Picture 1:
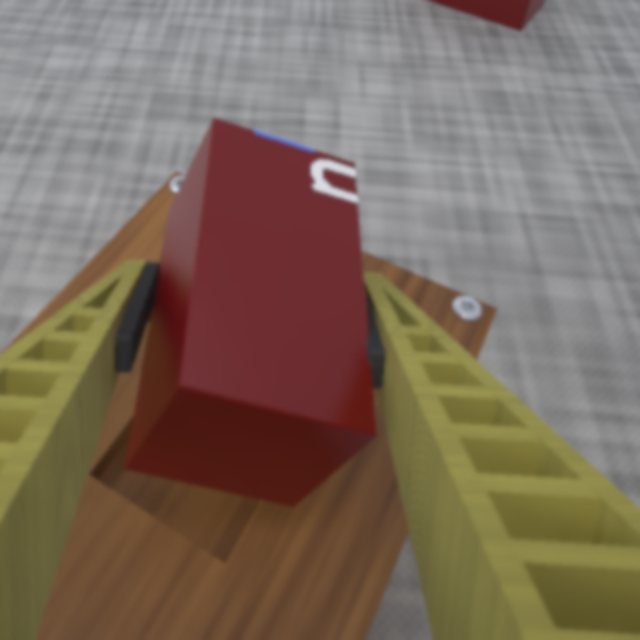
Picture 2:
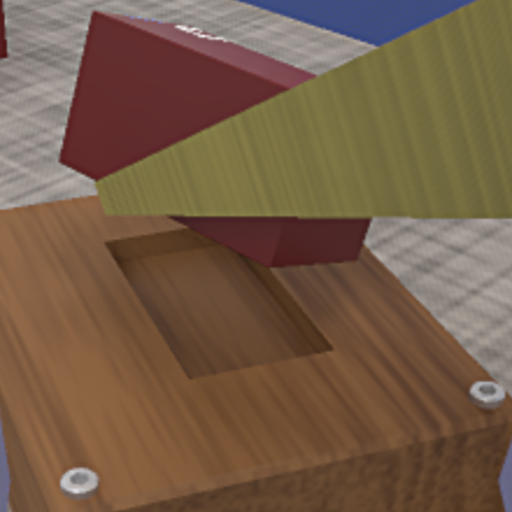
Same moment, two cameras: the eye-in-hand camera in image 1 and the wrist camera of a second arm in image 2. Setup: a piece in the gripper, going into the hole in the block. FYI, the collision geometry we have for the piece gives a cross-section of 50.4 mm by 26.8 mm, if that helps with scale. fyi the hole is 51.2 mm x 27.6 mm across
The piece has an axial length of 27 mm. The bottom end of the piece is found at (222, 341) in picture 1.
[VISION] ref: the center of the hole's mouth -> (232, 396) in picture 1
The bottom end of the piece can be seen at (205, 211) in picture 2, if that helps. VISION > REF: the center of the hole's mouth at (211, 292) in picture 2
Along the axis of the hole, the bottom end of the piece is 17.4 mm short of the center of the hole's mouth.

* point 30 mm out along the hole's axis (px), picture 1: (235, 298)
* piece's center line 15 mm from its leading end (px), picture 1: (254, 295)
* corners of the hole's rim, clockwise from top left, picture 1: (238, 275), (355, 331), (225, 563), (88, 474)
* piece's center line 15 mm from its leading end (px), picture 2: (229, 128)
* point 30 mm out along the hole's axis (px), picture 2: (215, 141)
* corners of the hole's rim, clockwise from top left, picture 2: (103, 241), (230, 220), (335, 350), (189, 379)
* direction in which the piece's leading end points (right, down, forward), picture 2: [-0.26, 0.86, 0.44]
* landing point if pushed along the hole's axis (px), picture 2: (203, 295)
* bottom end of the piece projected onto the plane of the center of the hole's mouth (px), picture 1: (222, 395)
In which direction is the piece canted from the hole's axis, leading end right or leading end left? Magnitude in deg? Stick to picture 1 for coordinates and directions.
19.8° left
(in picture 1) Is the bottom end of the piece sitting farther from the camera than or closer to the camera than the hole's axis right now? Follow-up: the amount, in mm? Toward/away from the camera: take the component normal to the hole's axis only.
0.4 mm farther
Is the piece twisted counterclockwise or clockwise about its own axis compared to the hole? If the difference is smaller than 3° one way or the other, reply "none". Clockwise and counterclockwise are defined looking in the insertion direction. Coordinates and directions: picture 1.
counterclockwise
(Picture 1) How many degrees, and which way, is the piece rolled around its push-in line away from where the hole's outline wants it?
27.4° counterclockwise.
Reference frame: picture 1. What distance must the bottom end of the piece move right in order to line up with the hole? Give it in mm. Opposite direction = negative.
1.9
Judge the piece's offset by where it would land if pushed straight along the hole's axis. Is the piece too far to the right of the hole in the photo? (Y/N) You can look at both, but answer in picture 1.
N
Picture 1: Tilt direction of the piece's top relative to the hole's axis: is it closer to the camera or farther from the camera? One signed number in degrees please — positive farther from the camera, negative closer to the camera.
-3.4
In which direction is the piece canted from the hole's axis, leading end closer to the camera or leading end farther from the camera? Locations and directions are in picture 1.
farther
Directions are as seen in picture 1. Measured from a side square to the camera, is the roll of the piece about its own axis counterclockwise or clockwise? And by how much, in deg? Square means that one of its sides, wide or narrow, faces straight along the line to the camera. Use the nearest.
25.6° counterclockwise
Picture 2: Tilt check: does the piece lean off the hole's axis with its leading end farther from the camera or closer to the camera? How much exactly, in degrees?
13.8° closer
